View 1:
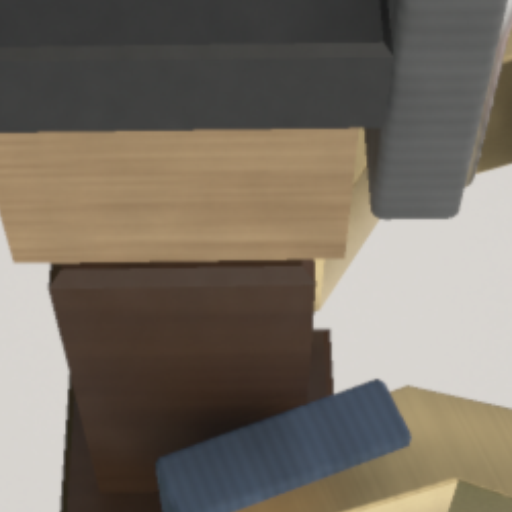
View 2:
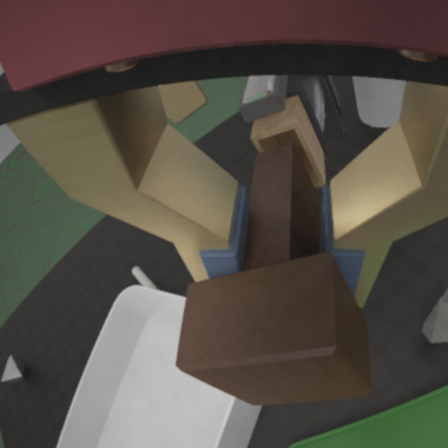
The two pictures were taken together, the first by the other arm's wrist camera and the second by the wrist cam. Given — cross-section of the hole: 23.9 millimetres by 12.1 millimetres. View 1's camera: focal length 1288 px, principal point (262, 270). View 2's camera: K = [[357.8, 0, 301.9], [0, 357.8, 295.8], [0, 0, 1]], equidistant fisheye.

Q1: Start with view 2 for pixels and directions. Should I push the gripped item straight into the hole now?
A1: Yes. It's lined up and straight, so push it straight in.
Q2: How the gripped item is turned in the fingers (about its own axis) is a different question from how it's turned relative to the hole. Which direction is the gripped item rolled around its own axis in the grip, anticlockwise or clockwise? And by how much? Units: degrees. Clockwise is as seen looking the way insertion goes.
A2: Anticlockwise, 21 degrees
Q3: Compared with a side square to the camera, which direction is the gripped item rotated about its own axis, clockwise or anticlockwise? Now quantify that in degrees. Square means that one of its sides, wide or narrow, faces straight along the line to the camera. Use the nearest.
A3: Anticlockwise, 24 degrees
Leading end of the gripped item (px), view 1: (182, 224)
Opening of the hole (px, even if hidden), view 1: (180, 185)
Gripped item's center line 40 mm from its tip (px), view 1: (198, 423)
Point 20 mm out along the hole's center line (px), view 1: (190, 306)
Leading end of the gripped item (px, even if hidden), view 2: (289, 173)
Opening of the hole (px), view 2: (290, 162)
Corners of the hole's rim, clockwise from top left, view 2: (257, 140), (294, 128), (319, 182), (287, 191)
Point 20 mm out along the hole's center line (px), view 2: (288, 205)
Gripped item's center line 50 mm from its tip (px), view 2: (284, 316)
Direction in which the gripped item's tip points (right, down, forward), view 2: [0.00, -0.87, 0.50]
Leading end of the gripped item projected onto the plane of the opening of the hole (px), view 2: (289, 162)
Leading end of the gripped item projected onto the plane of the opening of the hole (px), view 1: (179, 187)
